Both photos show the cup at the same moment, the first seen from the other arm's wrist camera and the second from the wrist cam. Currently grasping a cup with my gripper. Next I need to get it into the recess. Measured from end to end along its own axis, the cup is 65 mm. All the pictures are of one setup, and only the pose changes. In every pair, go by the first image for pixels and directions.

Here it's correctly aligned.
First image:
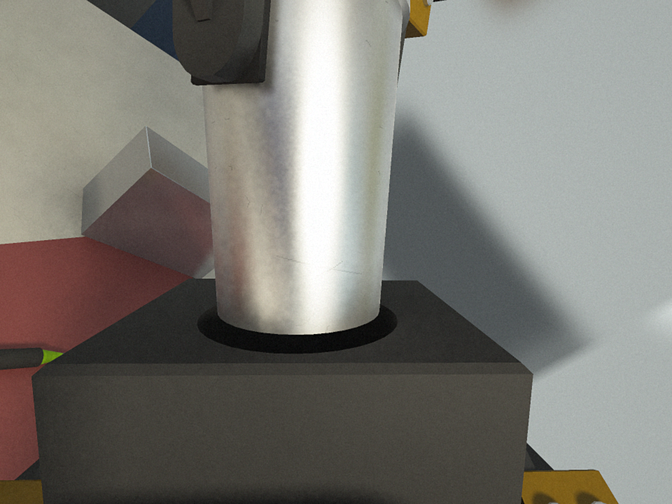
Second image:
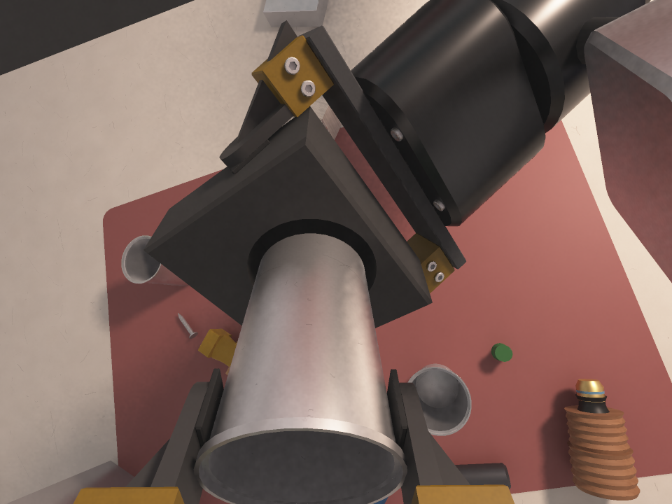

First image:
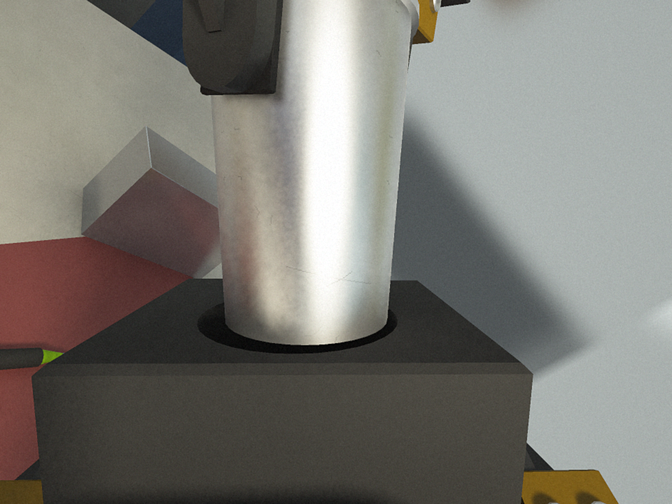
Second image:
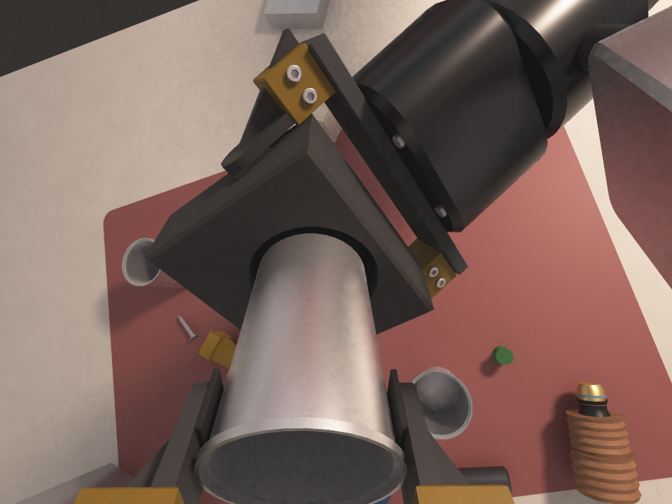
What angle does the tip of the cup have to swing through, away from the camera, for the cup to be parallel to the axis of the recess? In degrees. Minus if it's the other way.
0

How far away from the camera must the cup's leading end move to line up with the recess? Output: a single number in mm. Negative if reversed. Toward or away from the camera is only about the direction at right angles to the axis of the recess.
+1

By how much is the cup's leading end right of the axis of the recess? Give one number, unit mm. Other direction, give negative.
+2

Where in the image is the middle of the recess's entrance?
[299, 314]

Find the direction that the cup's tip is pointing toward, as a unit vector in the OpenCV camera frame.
[-0.02, 0.99, 0.13]

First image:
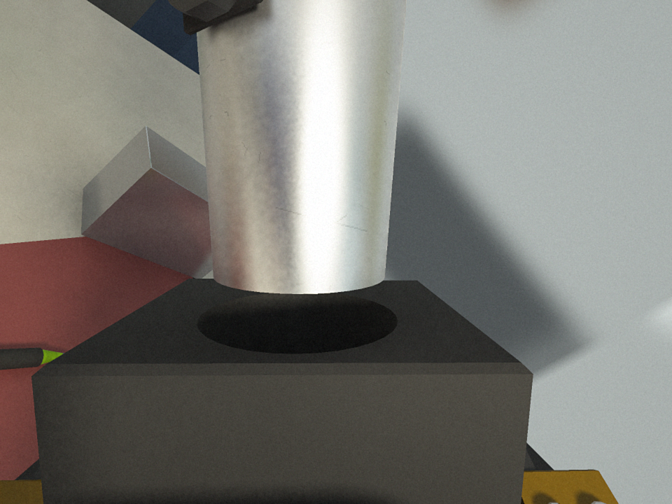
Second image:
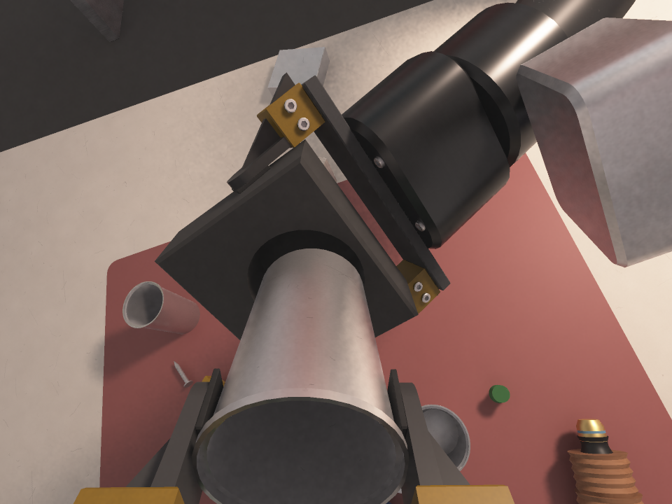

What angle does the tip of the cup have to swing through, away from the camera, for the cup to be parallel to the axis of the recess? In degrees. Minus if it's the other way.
0

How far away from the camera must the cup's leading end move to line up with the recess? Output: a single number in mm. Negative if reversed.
+4

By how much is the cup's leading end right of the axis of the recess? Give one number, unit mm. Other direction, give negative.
0

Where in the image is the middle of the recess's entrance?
[299, 314]

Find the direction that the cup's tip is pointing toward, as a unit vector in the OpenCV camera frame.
[-0.02, 0.99, 0.13]

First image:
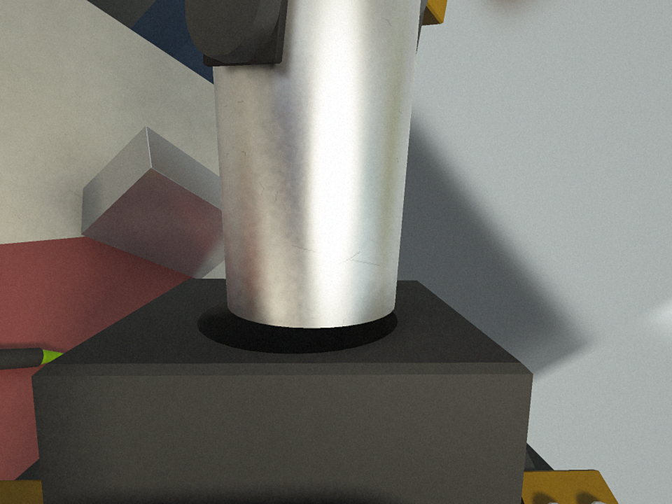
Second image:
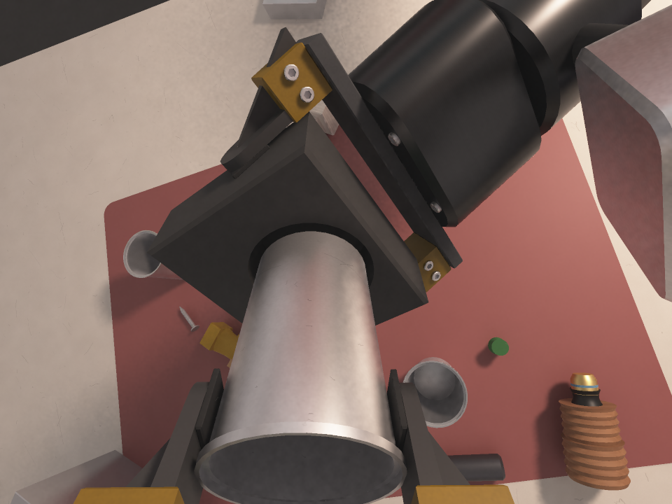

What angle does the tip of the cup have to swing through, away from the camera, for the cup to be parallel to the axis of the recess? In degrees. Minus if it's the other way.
0

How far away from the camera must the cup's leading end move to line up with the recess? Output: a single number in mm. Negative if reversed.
+3

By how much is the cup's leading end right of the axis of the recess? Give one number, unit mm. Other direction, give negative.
+3

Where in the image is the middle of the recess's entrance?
[299, 314]

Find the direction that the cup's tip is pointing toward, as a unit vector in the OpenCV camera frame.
[-0.02, 0.99, 0.13]

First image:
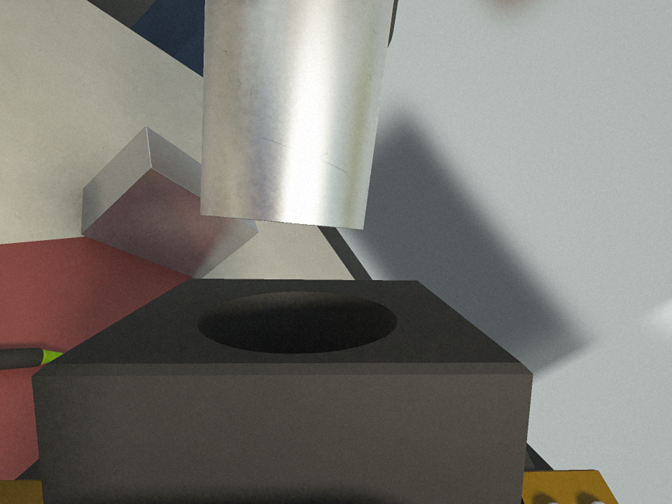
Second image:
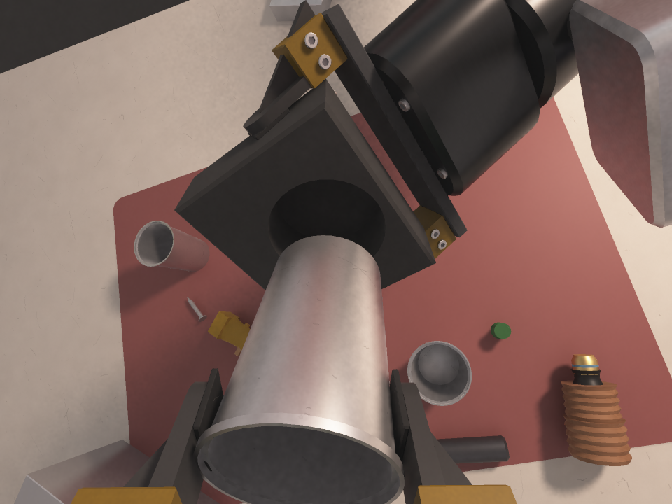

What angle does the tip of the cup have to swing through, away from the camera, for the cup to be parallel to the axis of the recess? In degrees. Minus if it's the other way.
+4

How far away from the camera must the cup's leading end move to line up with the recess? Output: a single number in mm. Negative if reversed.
-3

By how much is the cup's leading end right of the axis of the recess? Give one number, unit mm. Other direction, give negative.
-4

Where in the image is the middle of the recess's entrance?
[299, 314]

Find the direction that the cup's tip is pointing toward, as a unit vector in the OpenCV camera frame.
[-0.09, 0.99, 0.06]

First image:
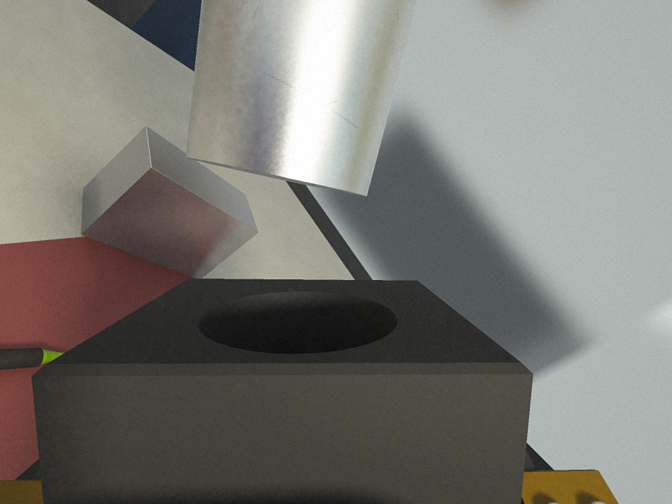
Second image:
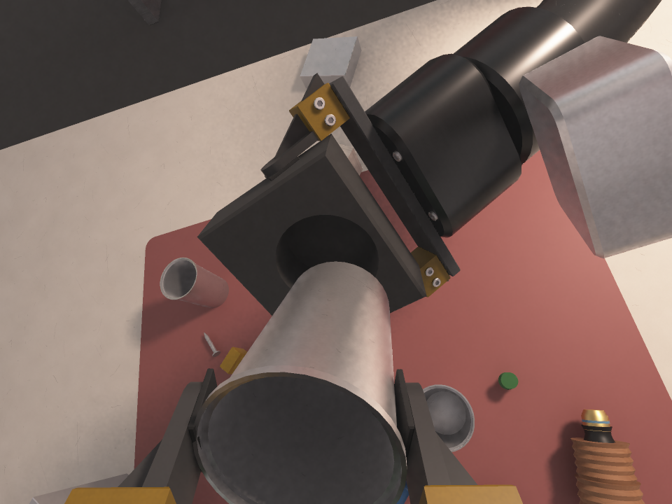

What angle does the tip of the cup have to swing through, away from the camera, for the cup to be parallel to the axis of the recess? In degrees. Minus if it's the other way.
-2

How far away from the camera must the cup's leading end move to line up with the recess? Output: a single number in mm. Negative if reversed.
+5

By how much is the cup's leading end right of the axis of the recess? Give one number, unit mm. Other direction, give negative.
-4

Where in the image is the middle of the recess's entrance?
[299, 314]

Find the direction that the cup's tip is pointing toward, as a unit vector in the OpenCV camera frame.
[-0.21, 0.97, 0.14]
